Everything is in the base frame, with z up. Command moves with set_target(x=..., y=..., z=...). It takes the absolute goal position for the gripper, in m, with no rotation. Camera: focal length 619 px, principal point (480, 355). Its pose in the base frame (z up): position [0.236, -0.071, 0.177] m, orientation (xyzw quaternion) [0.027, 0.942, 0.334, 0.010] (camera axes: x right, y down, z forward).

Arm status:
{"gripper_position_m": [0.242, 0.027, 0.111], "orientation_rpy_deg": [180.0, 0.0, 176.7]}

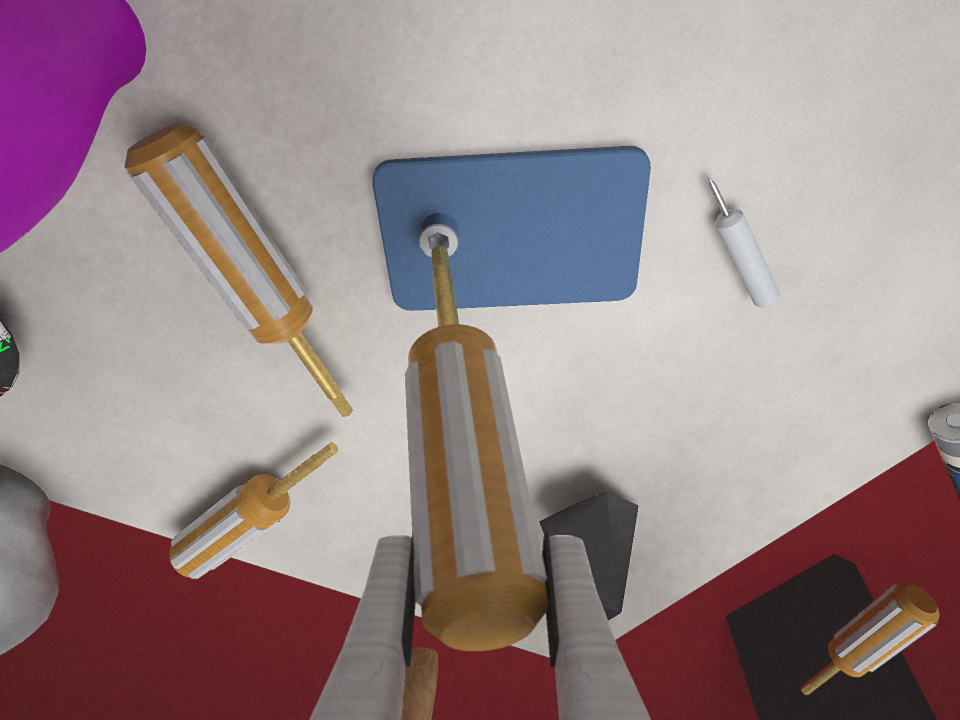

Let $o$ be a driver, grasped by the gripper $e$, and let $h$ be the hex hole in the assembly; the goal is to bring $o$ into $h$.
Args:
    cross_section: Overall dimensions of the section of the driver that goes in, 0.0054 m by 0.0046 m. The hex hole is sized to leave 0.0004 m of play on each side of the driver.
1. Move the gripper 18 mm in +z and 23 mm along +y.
set_target(x=0.242, y=0.050, z=0.129)
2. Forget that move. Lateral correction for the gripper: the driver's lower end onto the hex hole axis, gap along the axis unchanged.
set_target(x=0.243, y=0.028, z=0.111)
